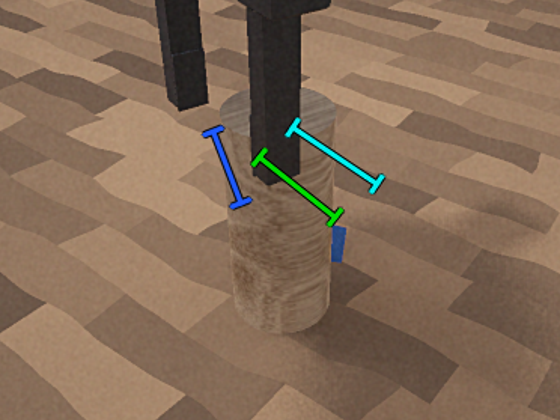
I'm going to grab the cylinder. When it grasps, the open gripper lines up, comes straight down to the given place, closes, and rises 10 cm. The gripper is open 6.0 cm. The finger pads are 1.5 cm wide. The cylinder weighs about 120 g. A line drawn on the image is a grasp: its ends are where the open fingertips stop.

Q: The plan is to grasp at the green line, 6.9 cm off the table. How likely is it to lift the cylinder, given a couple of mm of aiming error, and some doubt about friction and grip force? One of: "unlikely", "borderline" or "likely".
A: likely
